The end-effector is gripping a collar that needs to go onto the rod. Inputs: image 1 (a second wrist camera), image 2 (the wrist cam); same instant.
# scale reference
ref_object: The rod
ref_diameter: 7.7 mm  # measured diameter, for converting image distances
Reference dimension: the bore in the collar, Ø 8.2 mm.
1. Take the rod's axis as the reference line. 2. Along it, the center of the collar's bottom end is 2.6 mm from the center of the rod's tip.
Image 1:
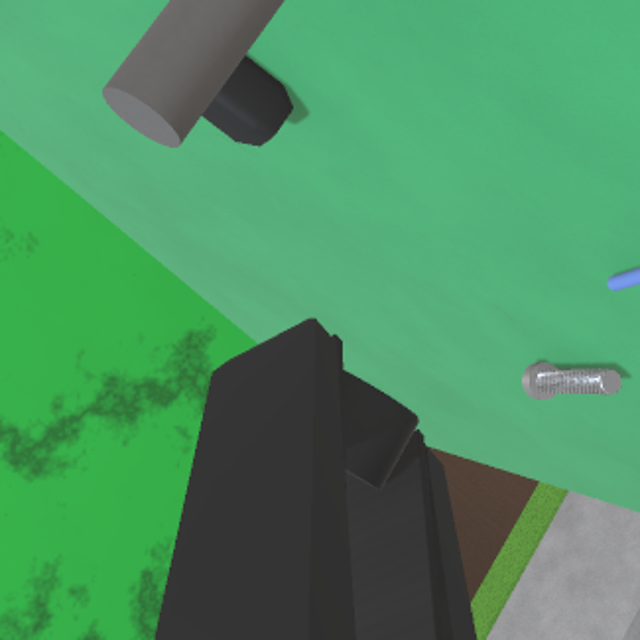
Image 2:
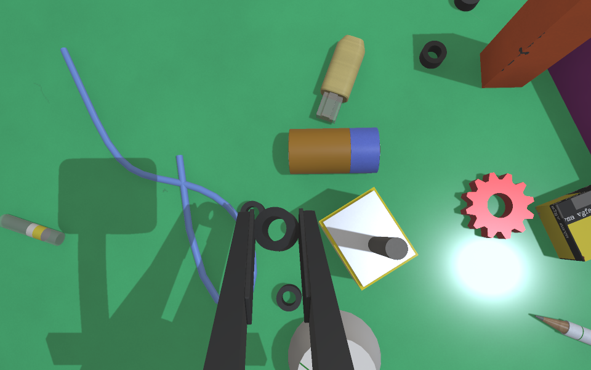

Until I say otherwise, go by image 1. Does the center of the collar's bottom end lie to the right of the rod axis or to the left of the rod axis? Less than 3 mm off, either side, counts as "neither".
Right
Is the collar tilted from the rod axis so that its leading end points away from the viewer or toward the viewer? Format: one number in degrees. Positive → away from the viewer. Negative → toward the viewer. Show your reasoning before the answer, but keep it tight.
If it were straight, the collar would be seen about 78° from end-on
It's seen about 85° from end-on
Its back end leans 85 - 78 = 7° away from the viewer, so its leading end points toward the viewer
Answer: -7
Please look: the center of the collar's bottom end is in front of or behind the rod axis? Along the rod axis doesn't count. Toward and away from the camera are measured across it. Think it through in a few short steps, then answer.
Leading end at (361, 385), rod at (141, 118)
Gap along the axis ≈ 2.6 mm
Pushed straight on, it lands at (374, 364)
Its miss has a component of 73.9 px away from the viewer
Scale that way ≈ 2.74 px/mm
Offset = 73.9 / 2.74 = 27.0 mm
Answer: Behind
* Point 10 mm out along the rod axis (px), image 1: (70, 213)
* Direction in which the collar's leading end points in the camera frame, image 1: [0.49, -0.86, 0.16]
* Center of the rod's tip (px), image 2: (396, 248)
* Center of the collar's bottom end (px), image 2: (279, 230)
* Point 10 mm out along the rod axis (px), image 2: (402, 249)
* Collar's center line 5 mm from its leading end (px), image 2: (276, 229)
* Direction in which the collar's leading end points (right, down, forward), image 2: [0.17, 0.19, 0.97]
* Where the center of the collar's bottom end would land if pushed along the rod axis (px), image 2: (280, 230)
